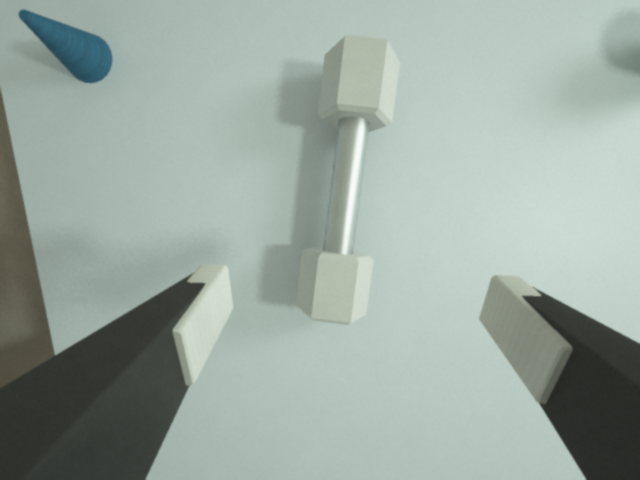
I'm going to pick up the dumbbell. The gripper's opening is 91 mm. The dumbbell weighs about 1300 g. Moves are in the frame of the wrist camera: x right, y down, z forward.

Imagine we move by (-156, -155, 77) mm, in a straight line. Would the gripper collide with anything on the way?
No.

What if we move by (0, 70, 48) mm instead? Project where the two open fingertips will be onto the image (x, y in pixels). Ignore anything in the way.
(259, 403) and (431, 412)

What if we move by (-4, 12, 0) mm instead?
(220, 320) and (473, 331)

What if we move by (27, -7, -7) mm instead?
(303, 272) and (578, 282)

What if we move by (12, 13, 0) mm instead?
(262, 324) and (516, 335)
